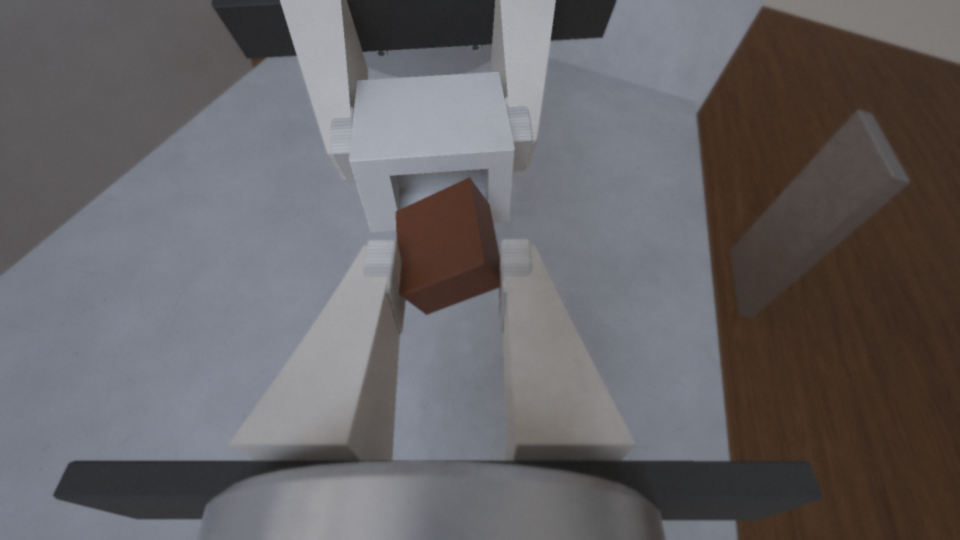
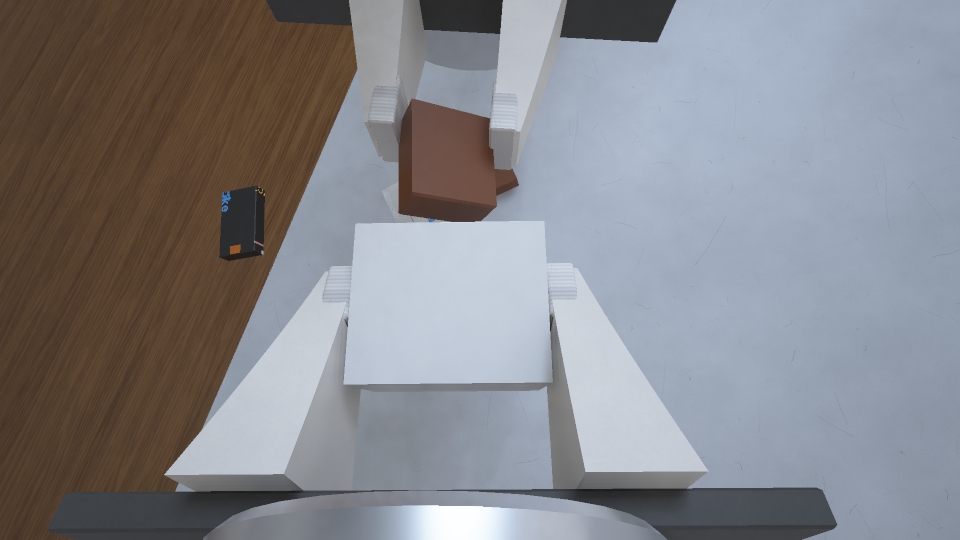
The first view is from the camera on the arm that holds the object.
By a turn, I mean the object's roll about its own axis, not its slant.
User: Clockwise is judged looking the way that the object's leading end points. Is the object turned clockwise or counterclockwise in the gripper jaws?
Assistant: counterclockwise
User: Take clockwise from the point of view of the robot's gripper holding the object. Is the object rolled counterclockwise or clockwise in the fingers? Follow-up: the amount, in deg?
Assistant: counterclockwise, 26°
